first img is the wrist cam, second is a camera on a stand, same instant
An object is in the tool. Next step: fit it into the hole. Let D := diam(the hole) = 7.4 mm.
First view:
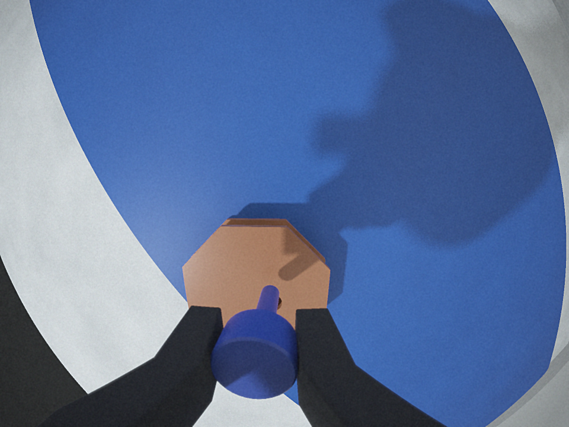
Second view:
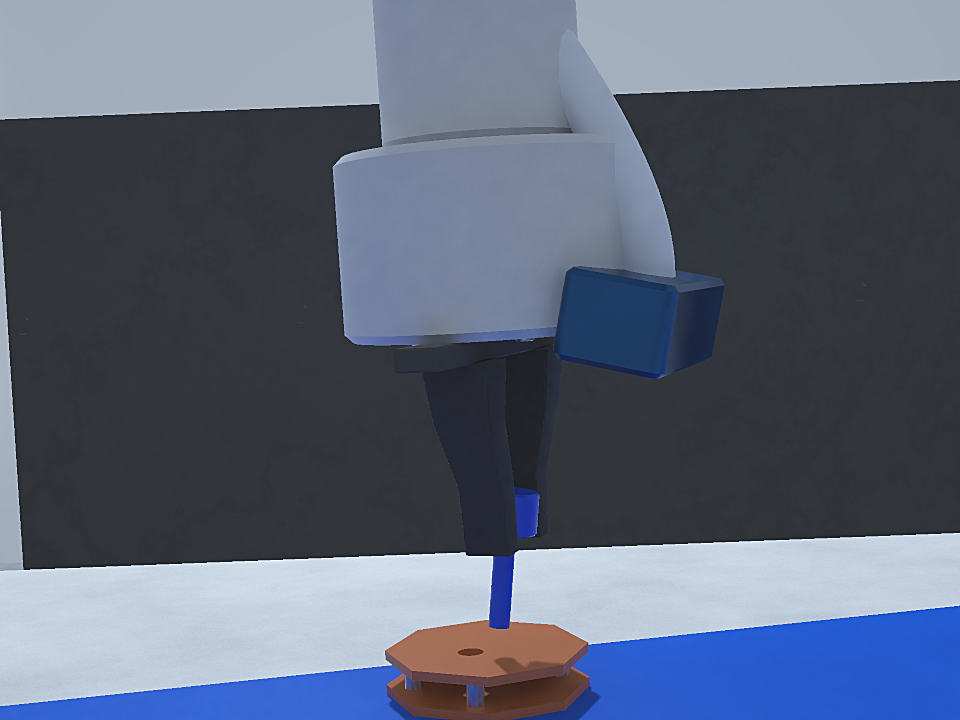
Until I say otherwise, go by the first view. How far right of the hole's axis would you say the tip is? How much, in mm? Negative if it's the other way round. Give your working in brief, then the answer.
Tip at (270,293), hole at (272,302)
Gap along the axis ≈ 7.8 mm
Pushed straight in, it lands at (270,282)
Its miss has a component of 2.3 px left
Scale that way ≈ 2.74 px/mm
Offset = 2.3 / 2.74 = 0.8 mm
So: -0.8
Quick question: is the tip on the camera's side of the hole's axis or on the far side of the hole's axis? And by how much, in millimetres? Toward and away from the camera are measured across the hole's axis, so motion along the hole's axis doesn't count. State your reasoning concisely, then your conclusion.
The first view: tip at (270,293), hole at (272,302)
The second view: tip at (499,626), hole at (470,652)
Let g be the gap along the axis, d the offset away from the first view's camera, and s the offset to the right in the first view
s ≈ -0.9 mm
In the first view it looks -3.2 mm out along the axis: 0.54 g + 0.84 d + 0.01 s = -3.2
In the second view it looks 6.7 mm out along the axis: 0.96 g + 0.12 d - 0.25 s = 6.7
Solving: g = 7.9 mm, d = -8.8 mm
So: camera's side, 8.8 mm
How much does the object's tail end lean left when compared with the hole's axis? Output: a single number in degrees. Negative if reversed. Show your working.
Tip at (270,293)
30 mm back along its center line: (258,347)
If it were straight, that would be at (266,357)
The difference has a component of 9.1 px left
At about 4.46 px/mm, that's 9.1 / 4.46 = 2.0 mm
Its tail end leans asin(2.0 / 30) = 4° that way, so its tip points right
So: 4
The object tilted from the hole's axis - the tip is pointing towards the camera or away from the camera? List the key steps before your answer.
If it were straight, the object would be seen about 30° from end-on
It's seen about 26° from end-on
Its tail end leans 30 - 26 = 4° towards the camera, so its tip points away from the camera
So: away
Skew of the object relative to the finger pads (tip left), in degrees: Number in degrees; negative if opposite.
-4
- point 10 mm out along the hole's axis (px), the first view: (271,318)
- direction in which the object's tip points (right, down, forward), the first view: [0.06, -0.12, 0.99]
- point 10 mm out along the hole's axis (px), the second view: (469,617)
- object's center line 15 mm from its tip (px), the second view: (502,573)
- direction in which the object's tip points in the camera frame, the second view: [-0.07, 1.00, 0.05]
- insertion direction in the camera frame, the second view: [0.04, 1.00, 0.07]
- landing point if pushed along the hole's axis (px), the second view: (500,653)
